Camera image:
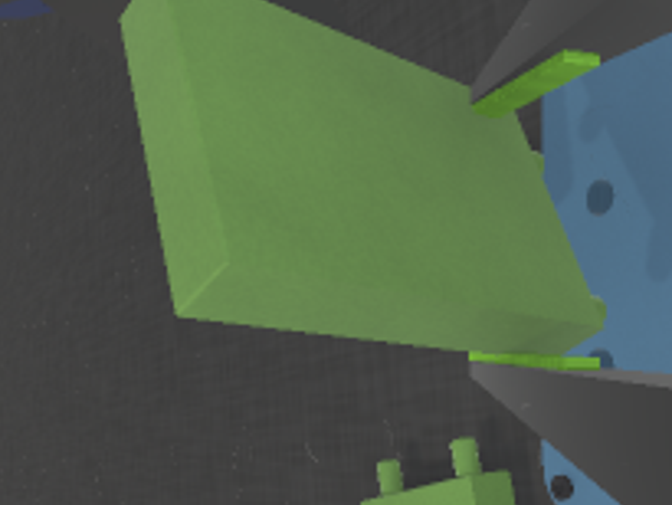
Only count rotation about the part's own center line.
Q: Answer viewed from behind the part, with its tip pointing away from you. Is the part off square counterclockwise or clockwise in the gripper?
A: counterclockwise

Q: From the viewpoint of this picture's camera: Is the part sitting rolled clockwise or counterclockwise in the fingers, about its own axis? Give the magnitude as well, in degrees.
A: counterclockwise, 29 degrees
